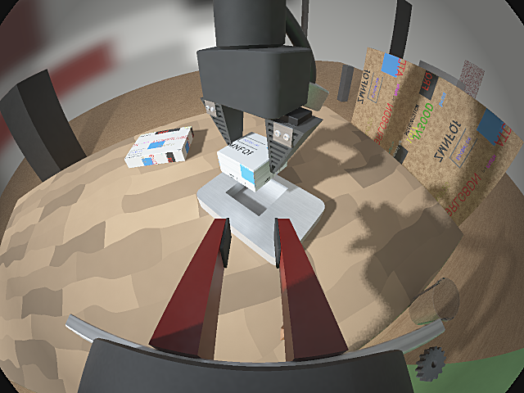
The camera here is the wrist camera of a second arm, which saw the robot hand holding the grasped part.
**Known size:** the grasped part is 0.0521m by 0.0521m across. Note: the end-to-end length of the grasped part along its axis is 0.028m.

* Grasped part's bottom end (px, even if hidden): (254, 168)
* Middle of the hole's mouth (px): (256, 190)
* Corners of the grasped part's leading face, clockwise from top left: (222, 171), (253, 150), (285, 166), (255, 192)
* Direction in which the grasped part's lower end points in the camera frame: [0.04, 0.67, 0.74]
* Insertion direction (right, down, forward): [0.01, 0.65, 0.76]
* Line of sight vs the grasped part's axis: 50 deg
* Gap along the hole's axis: 28.7 mm
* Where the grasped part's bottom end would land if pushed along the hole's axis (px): (254, 186)
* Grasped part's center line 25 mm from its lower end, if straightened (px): (253, 150)

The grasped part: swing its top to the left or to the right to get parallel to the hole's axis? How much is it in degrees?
Right, 2 deg

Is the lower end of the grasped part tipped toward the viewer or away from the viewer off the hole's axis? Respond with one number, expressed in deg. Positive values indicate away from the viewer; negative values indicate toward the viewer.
-1

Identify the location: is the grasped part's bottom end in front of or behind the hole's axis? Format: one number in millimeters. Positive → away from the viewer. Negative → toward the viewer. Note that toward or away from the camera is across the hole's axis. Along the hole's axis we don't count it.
6.2

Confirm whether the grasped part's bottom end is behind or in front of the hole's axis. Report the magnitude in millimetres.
Behind, 6.2 mm

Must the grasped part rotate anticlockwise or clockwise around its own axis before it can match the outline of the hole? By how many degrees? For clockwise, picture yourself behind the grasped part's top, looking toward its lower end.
Anticlockwise, 1 deg

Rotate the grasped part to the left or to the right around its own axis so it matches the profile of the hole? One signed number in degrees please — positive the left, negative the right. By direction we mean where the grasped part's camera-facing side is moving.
-1
